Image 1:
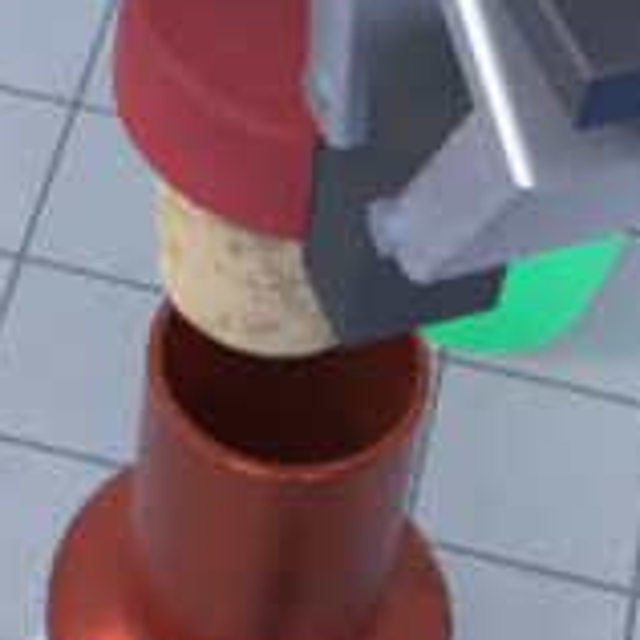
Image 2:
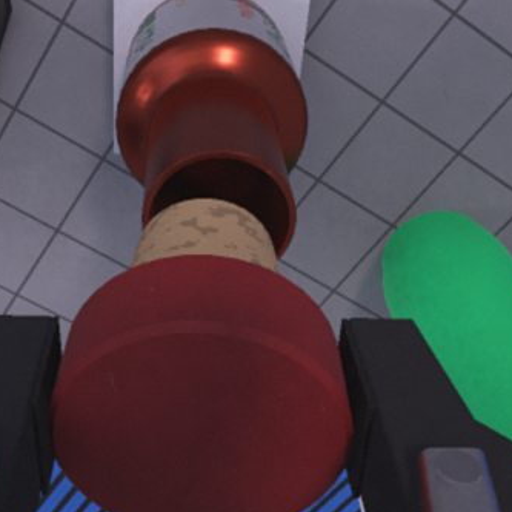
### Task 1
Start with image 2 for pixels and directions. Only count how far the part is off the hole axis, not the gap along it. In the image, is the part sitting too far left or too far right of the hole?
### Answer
Left
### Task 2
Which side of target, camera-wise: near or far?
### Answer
Near.
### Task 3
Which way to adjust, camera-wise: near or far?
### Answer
Far.
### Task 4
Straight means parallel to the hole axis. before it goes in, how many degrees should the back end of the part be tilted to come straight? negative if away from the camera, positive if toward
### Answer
+2°
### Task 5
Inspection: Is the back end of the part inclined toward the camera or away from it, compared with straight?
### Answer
The back end is inclined 2° away from the camera.
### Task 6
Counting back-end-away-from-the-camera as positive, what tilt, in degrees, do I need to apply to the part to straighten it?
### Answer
-2 degrees
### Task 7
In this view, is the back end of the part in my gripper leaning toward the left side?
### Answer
Yes
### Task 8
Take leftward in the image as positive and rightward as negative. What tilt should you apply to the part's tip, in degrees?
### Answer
3°
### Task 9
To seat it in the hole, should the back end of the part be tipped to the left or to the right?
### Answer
right
